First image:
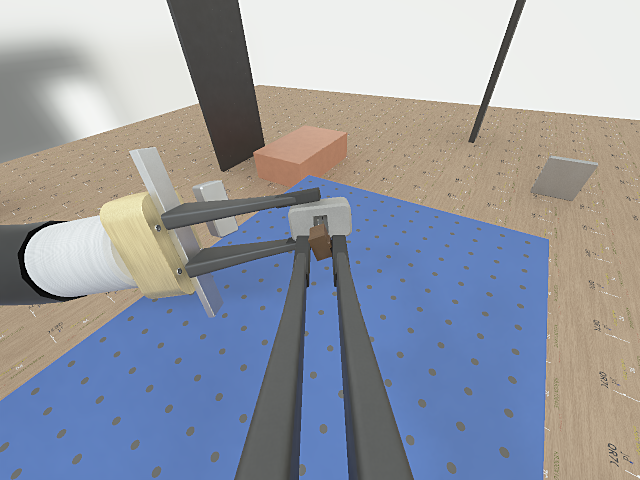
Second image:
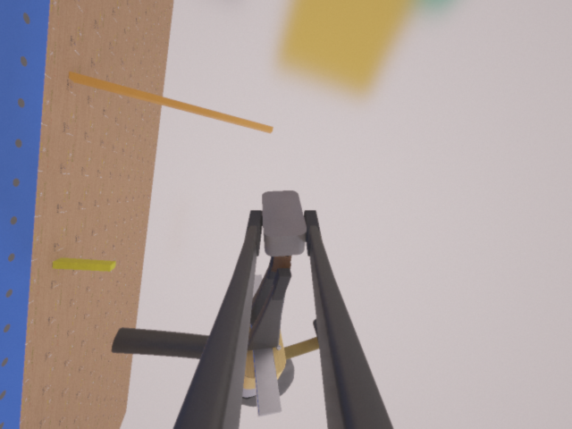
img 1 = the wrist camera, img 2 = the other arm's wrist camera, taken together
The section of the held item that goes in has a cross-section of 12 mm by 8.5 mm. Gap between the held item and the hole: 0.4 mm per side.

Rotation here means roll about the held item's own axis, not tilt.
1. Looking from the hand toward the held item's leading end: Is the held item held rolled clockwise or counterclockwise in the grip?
Counterclockwise

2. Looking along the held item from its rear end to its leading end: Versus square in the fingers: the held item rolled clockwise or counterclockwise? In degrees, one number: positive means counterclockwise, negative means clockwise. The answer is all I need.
+20
